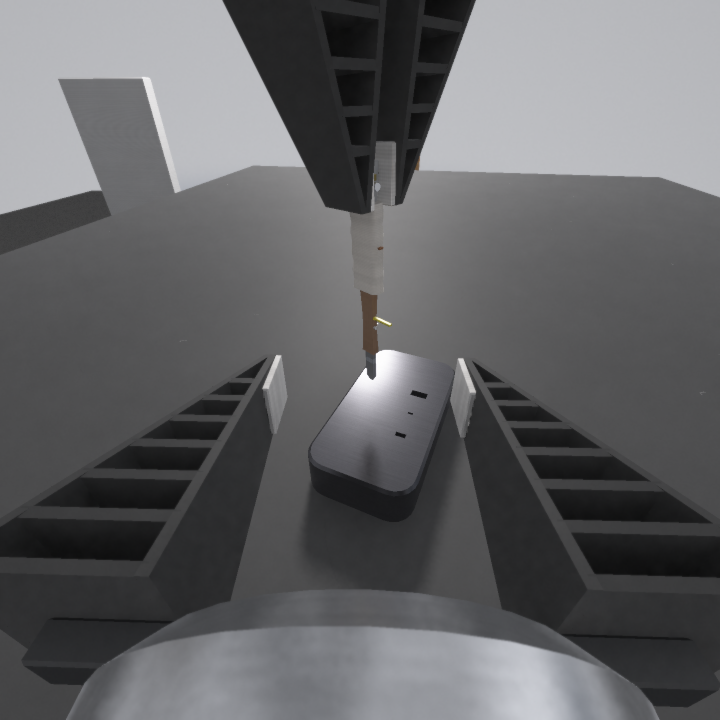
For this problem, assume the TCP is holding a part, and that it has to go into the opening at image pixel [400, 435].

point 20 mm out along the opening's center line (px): (403, 400)
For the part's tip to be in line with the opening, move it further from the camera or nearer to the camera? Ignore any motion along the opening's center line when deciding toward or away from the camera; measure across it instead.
nearer
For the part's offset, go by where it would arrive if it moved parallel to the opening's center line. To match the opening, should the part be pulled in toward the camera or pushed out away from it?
Pulled in
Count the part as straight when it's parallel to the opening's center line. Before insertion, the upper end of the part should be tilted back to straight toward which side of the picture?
Right
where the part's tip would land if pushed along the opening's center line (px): (370, 405)
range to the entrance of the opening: 15.6 cm
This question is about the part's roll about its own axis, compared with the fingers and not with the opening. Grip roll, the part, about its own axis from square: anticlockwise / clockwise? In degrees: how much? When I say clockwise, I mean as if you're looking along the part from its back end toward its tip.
Can't tell exactly from this view: somewhere between 24° clockwise and 7° anticlockwise. A closer look or another angle would help.
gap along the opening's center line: 15.9 mm
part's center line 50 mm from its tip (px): (368, 271)
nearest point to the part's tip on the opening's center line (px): (403, 407)
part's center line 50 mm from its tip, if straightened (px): (374, 270)
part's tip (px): (371, 378)
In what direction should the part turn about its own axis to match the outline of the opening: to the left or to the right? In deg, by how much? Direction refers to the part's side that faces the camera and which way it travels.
Hard to tell from this view: somewhere between 5° left and 26° right. A closer look or another angle would help.
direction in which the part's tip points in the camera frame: [0.04, 0.81, 0.59]
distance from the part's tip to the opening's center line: 21.9 mm
